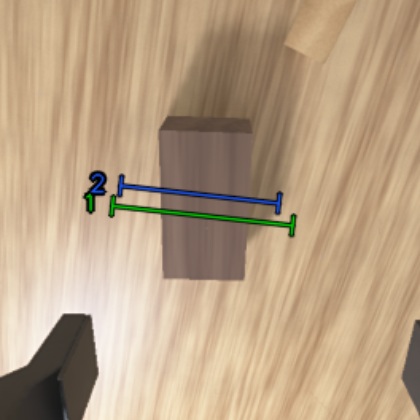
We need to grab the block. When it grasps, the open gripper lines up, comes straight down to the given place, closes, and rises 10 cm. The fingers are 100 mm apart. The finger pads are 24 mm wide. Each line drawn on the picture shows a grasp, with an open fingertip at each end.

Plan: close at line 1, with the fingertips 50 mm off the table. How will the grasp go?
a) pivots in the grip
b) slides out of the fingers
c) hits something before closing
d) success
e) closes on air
e
